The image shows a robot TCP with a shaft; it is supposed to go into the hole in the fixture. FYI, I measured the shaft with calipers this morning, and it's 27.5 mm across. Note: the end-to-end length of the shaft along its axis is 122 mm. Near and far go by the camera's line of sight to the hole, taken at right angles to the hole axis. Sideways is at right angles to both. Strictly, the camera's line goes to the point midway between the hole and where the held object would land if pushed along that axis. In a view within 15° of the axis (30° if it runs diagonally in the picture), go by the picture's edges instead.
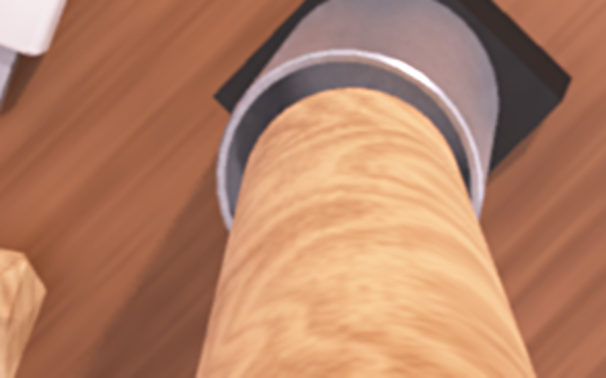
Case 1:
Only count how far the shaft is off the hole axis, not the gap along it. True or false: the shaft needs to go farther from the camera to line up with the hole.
True
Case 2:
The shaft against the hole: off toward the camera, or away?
toward the camera
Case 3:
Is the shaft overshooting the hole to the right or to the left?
right
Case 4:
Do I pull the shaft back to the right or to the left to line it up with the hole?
left
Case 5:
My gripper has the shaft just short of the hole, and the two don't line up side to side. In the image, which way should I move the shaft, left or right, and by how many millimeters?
Left, 1 mm
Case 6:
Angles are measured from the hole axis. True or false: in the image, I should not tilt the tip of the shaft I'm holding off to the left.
True
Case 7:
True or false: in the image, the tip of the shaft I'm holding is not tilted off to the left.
False
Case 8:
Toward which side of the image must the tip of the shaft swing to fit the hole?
Right
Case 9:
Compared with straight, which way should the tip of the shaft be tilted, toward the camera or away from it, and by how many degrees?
Toward the camera, 9°
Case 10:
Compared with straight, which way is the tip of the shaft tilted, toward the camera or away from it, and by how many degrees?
Away from the camera, 9°
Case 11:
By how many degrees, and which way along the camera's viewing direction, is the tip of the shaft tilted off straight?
9° away from the camera
